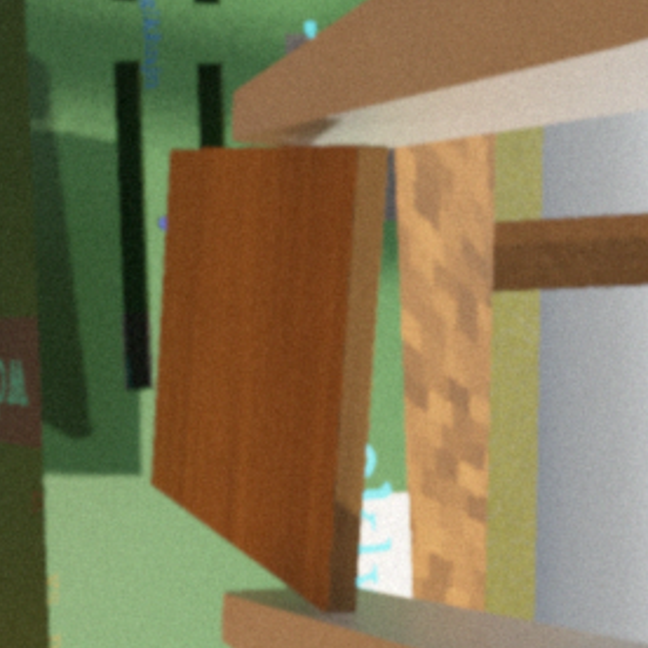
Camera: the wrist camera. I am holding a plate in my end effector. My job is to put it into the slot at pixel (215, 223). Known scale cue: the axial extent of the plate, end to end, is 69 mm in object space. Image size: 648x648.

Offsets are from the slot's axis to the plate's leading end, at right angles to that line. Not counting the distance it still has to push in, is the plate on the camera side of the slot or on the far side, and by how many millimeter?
On the camera side, 12 mm.
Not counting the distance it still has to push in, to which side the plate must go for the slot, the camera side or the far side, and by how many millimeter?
To the far side, 12 mm.
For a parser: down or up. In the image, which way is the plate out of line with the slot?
down
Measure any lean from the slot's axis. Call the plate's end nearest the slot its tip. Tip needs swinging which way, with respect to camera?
Toward the camera.
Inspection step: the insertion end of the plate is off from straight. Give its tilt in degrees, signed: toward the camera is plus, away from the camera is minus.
-9°
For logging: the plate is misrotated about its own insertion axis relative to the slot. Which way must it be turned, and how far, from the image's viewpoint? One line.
counterclockwise 4 degrees
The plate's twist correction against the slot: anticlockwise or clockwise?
The twist correction is anticlockwise.
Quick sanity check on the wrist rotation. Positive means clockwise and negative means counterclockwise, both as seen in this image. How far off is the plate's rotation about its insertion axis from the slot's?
4°
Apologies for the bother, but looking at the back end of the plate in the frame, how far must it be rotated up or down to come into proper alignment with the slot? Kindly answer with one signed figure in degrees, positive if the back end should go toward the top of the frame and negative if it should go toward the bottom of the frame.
+5°
